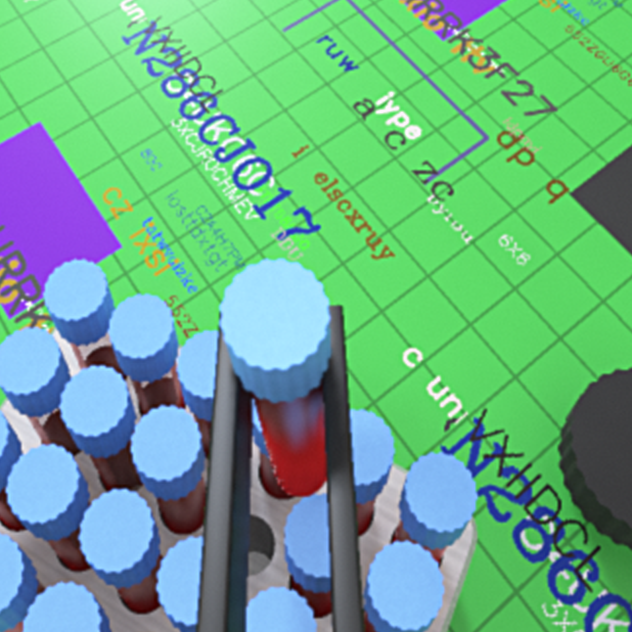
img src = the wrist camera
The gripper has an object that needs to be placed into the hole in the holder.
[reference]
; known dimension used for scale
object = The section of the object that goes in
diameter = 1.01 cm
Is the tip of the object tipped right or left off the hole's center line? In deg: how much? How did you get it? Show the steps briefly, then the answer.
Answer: Tip at (301, 466)
50 mm back along its center line: (287, 387)
If it were straight, that would be at (305, 364)
The difference has a component of 17.5 px left
At about 7.15 px/mm, that's 17.5 / 7.15 = 2.4 mm
Its rear end leans asin(2.4 / 50) = 3° that way, so its tip points right
Answer: 3 degrees right

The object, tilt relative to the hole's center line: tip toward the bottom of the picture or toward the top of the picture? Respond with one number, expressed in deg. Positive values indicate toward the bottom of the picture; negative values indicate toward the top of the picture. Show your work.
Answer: Tip at (301, 466)
50 mm back along its center line: (287, 387)
If it were straight, that would be at (305, 364)
The difference has a component of 22.3 px toward the bottom of the picture
At about 7.39 px/mm, that's 22.3 / 7.39 = 3.0 mm
Its rear end leans asin(3.0 / 50) = 3° that way, so its tip points toward the top of the picture
Answer: -3

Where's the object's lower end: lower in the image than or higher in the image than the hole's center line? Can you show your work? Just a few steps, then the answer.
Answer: Tip at (301, 466), hole at (248, 544)
Gap along the axis ≈ 45.2 mm
Pushed straight in, it lands at (299, 527)
Its miss has a component of 17.3 px toward the top of the picture
Scale that way ≈ 5.43 px/mm
Offset = 17.3 / 5.43 = 3.2 mm
Answer: higher
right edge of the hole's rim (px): (275, 544)
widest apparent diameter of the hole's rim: 61 px
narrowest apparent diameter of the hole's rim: 53 px
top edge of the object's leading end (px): (301, 438)
